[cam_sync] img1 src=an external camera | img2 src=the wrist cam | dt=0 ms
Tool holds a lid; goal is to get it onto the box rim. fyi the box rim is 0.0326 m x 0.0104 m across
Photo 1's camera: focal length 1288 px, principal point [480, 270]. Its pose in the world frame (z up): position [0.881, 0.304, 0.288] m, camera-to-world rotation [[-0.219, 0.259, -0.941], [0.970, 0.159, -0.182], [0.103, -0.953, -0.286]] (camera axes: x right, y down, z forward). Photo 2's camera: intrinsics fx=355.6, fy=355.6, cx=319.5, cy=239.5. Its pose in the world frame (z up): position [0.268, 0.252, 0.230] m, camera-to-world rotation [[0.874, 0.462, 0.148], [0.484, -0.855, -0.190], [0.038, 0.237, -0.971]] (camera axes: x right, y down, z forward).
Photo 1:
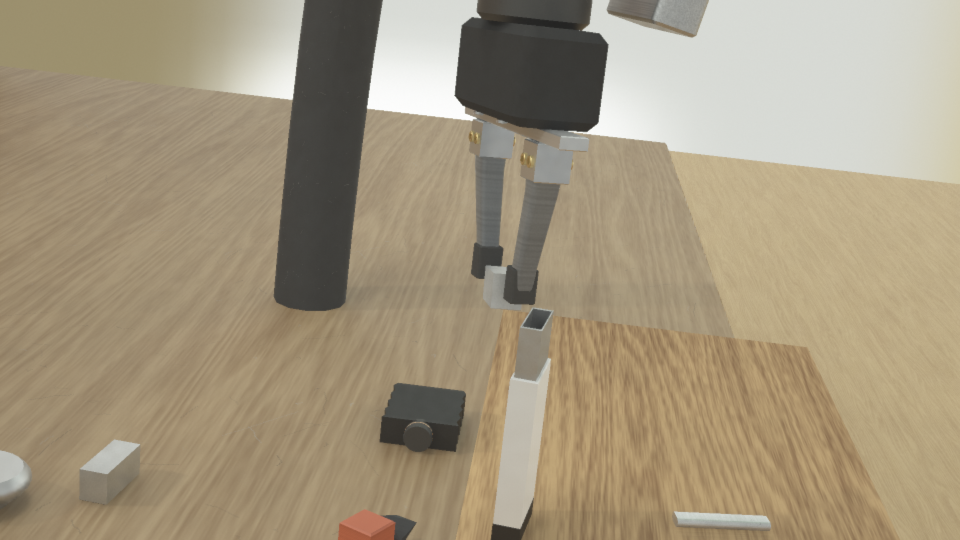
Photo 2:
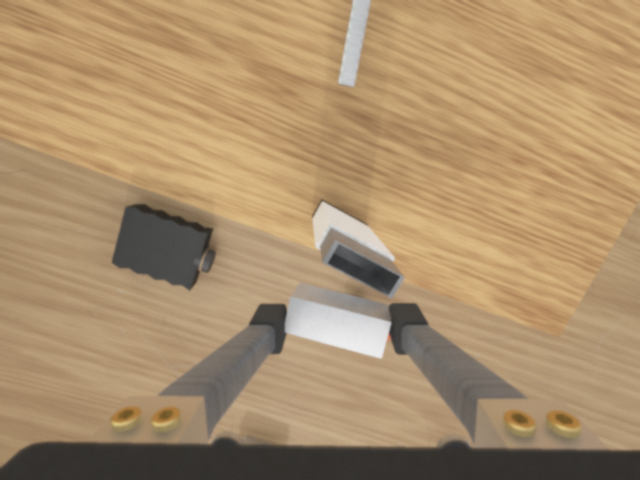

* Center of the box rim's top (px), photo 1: [537, 318]
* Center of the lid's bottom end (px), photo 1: [501, 304]
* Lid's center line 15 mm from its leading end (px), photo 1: [504, 273]
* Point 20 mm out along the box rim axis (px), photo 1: [542, 278]
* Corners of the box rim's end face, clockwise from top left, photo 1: [532, 307], [553, 310], [542, 331], [519, 327]
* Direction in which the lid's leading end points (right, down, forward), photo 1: [-0.09, 0.99, 0.09]
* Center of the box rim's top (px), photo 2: [364, 270]
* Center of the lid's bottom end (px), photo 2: [340, 309]
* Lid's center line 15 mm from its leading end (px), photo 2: [336, 325]
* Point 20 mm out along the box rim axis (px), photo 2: [373, 288]
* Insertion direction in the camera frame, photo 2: [-0.04, -0.24, 0.97]
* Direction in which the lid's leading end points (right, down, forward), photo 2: [0.15, -0.19, 0.97]
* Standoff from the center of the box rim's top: 4 mm
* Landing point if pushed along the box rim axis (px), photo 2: [339, 305]
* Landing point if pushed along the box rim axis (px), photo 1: [500, 311]

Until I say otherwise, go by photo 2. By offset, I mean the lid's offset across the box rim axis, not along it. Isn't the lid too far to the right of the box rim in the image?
No

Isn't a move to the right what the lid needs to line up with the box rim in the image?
Yes

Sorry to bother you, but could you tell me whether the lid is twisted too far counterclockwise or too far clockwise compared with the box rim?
Counterclockwise

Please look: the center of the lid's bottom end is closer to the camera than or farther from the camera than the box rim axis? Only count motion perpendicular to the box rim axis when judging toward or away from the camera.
Farther

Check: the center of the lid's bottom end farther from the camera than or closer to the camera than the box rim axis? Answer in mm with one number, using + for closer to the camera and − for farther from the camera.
-11

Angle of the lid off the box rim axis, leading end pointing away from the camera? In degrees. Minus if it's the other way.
+6

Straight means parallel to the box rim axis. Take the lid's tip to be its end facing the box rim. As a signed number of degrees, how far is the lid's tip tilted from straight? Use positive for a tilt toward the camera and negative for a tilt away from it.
-6°

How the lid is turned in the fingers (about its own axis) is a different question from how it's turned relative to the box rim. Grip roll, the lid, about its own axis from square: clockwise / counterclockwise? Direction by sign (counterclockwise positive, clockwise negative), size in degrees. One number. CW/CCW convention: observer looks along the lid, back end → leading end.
-13

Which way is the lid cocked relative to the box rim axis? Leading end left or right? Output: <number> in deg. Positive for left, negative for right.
-10

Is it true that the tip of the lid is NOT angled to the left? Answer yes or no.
yes
